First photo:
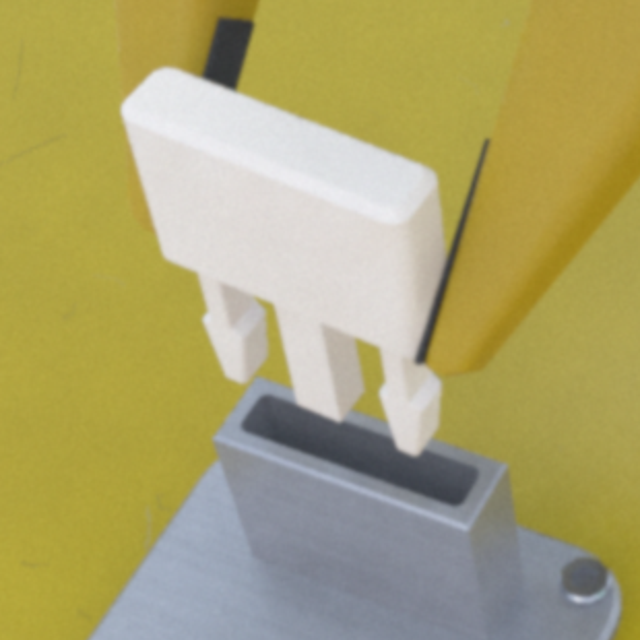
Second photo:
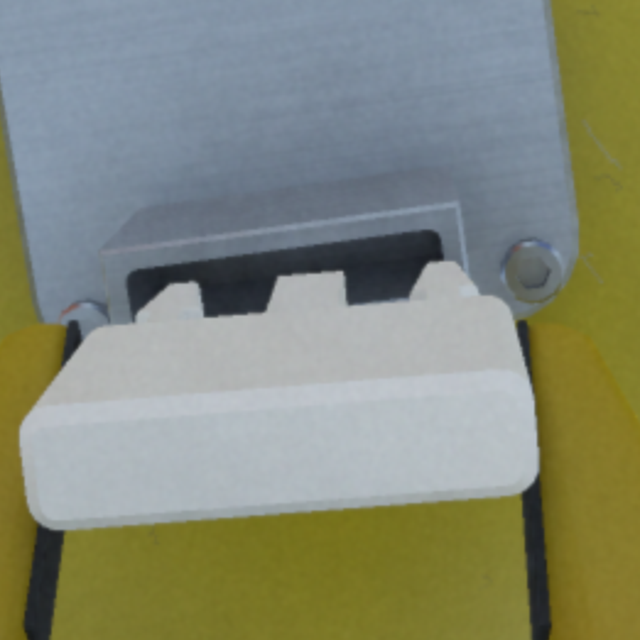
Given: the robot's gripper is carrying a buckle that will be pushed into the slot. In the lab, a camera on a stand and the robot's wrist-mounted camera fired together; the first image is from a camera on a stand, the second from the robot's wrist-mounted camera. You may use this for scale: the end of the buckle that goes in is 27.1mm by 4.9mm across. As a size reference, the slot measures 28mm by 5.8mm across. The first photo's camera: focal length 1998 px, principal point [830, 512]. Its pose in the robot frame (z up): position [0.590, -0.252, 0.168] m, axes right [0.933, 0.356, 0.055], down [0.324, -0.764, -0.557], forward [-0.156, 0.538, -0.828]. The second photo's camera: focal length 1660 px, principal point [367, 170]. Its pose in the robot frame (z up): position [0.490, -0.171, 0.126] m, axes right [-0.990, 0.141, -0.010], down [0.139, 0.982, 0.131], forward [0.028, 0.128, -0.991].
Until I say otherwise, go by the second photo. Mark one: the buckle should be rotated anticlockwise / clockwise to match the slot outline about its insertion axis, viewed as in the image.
anticlockwise
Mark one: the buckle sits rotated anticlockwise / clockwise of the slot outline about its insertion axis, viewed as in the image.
clockwise
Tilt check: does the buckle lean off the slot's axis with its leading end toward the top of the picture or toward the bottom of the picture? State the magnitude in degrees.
1° up
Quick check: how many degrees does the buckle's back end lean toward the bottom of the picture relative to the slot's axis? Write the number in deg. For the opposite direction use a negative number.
+1
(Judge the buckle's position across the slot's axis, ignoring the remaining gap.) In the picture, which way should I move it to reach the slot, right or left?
left
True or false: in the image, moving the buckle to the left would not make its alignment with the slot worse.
True
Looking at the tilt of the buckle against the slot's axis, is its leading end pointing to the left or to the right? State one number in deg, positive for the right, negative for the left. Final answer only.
+1
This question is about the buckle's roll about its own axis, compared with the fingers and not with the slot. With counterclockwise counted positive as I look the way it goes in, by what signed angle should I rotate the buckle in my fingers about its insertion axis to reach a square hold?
-5°
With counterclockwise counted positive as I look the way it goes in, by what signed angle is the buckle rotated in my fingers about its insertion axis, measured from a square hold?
5°
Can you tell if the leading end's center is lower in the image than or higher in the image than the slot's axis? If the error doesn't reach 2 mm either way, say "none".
none
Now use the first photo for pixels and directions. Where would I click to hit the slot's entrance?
[359, 449]
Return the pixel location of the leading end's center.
[331, 400]
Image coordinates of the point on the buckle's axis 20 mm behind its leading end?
[306, 280]
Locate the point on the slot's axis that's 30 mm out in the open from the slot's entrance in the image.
[317, 275]
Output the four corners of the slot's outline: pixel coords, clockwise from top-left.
[262, 391], [483, 470], [459, 509], [236, 429]
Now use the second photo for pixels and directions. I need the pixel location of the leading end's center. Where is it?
[314, 301]
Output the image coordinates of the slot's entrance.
[286, 281]
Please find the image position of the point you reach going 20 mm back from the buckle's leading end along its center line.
[298, 365]
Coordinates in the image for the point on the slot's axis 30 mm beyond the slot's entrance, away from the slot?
[261, 365]
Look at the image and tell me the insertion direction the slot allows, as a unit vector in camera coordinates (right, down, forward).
[0.01, -0.13, 0.99]
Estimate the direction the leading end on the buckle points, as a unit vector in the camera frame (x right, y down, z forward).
[0.02, -0.15, 0.99]
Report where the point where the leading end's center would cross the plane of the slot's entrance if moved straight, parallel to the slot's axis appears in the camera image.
[317, 284]
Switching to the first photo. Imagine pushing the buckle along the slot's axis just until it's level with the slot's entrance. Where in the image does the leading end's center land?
[341, 437]
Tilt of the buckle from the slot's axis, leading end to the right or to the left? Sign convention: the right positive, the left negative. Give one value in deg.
-1
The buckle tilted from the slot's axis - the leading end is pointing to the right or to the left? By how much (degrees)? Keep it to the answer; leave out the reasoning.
1° left
